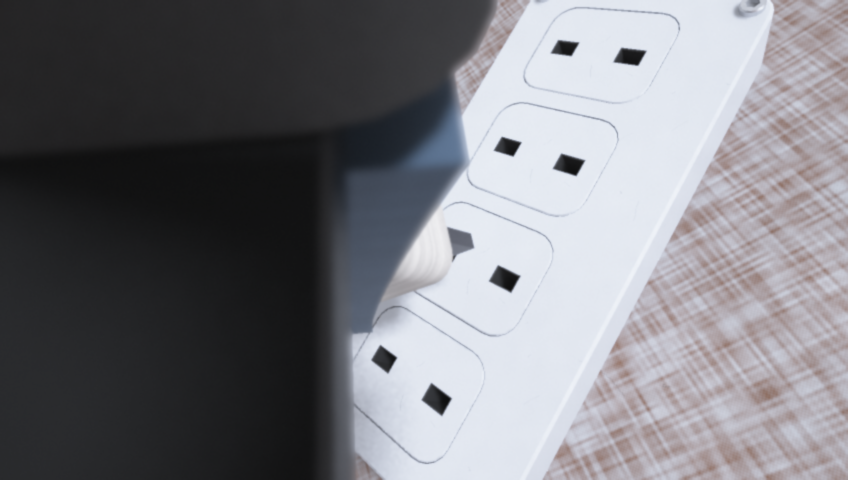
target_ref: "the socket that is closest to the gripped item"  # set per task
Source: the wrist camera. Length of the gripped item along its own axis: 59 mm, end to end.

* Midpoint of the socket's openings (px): (474, 263)
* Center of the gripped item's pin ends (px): (428, 258)
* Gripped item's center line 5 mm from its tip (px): (417, 256)
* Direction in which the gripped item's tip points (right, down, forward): [0.58, 0.12, 0.81]
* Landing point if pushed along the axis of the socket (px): (461, 281)
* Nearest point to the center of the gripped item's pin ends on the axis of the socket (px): (443, 237)
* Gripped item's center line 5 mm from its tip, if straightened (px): (419, 251)

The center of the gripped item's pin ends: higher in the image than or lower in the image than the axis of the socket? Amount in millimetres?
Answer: 5.1 mm lower

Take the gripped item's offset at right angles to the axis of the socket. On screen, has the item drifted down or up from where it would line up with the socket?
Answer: Down

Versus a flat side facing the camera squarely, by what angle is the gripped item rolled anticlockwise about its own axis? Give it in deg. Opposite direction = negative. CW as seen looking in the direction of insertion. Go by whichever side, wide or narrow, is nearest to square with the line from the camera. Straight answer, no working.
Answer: 25

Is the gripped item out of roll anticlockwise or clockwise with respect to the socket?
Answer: Anticlockwise

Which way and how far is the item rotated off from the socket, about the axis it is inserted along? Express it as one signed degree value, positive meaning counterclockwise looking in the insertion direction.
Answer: +41°

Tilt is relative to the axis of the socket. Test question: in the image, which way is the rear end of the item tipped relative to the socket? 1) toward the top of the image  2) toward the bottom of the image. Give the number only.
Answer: 2

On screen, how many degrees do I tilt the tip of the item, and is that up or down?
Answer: 12°, down
